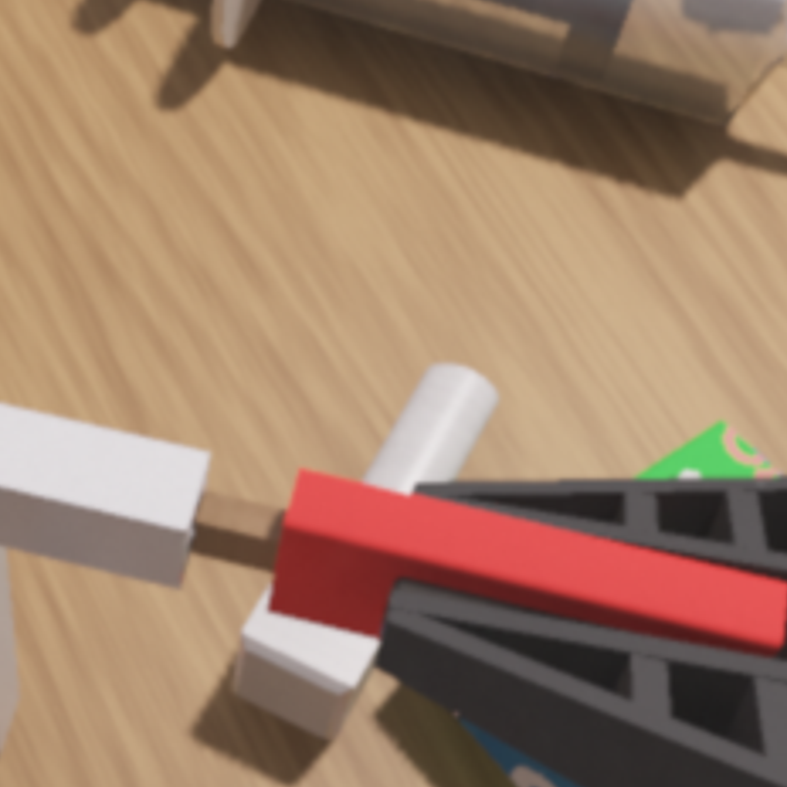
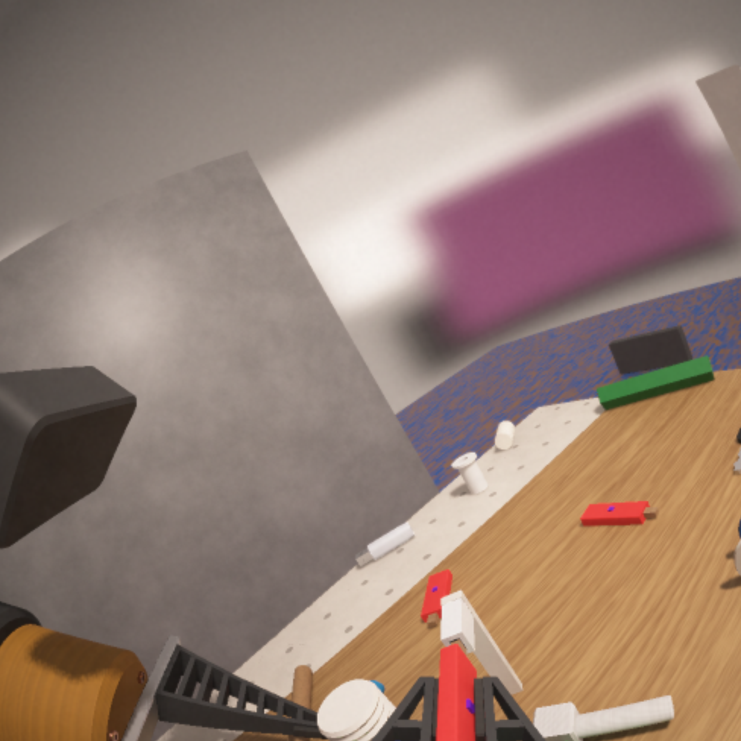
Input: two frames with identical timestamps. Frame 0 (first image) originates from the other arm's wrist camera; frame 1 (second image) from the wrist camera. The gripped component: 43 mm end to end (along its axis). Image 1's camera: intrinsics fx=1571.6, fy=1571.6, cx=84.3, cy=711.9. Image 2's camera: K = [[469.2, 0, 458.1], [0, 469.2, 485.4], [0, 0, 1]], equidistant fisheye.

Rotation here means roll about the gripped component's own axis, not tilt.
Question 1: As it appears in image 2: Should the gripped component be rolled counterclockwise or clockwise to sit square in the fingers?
Clockwise
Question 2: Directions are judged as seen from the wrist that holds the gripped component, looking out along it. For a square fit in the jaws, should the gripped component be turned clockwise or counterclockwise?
Clockwise
